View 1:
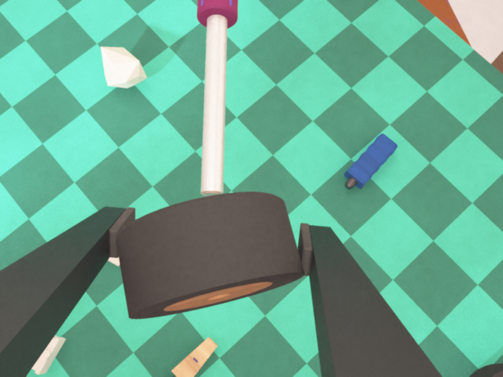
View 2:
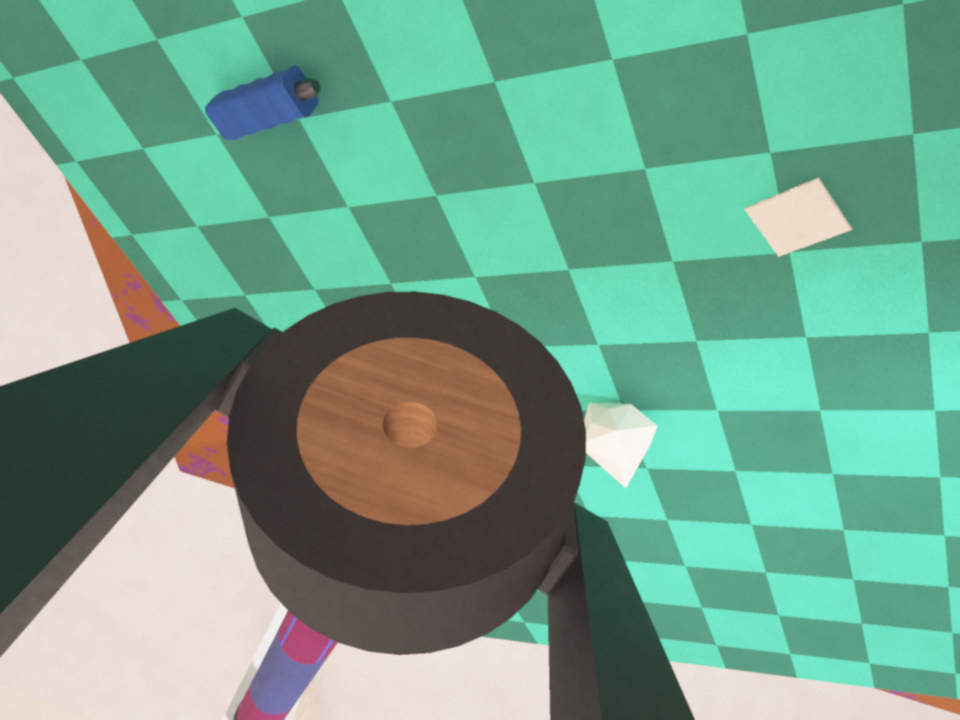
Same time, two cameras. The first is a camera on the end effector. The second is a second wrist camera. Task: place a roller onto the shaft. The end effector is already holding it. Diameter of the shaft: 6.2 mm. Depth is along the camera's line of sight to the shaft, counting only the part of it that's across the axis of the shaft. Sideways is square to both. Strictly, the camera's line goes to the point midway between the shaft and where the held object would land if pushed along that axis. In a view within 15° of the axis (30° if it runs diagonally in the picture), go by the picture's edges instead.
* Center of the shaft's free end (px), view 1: [211, 195]
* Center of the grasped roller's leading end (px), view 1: [202, 221]
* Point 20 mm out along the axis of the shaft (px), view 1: [209, 268]
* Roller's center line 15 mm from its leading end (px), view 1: [215, 280]
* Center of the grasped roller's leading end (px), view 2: [406, 502]
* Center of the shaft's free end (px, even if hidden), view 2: [401, 478]
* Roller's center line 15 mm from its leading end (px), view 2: [409, 443]
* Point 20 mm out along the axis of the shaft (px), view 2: [440, 413]
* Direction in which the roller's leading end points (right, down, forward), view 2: [-0.09, 0.61, 0.79]
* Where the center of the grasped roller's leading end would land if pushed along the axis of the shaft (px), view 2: [389, 528]
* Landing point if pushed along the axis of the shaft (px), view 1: [203, 187]

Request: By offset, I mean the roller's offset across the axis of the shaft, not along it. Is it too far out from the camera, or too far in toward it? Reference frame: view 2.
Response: Too far in toward the camera, 8 mm.

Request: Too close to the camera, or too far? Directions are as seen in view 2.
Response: Too close.

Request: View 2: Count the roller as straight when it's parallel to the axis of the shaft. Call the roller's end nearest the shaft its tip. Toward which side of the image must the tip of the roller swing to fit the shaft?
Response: Left

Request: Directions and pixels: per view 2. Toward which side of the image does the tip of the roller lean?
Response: Right

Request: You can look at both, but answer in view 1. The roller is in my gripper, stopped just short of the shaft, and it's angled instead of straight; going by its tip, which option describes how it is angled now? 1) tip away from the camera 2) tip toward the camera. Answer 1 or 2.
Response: 1
